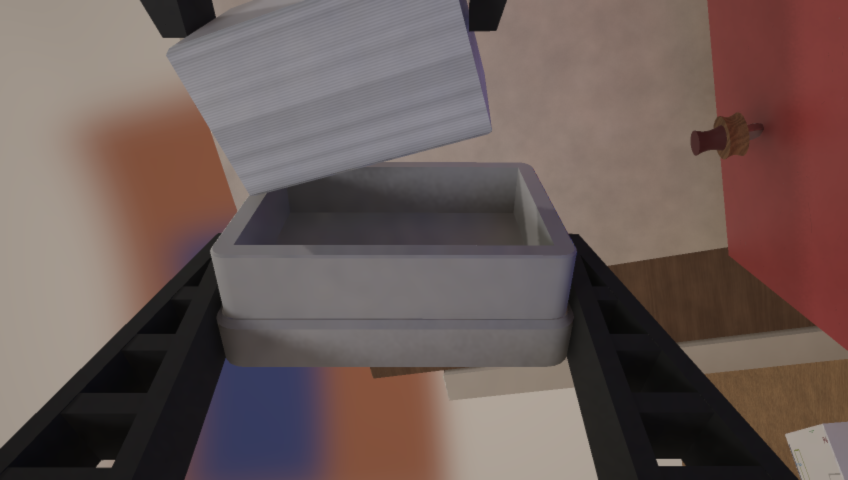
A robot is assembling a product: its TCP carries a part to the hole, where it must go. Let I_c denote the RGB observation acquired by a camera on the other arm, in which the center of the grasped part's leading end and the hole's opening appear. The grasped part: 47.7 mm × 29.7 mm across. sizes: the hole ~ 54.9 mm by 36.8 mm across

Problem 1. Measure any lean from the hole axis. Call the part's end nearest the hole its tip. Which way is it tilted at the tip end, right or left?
right

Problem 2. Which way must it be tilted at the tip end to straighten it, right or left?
left

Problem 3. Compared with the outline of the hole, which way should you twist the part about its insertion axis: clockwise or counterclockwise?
Twist it counterclockwise.

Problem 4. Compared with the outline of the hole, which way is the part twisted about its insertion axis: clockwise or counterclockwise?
It's twisted clockwise.

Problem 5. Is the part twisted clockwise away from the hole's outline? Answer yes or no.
Yes

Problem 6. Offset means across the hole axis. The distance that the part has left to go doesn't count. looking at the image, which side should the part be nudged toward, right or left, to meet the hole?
right

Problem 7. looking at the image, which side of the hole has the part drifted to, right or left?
left

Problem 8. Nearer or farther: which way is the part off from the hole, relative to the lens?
Farther

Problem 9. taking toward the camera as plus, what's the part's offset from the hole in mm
-9.1 mm

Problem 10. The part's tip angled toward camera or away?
away
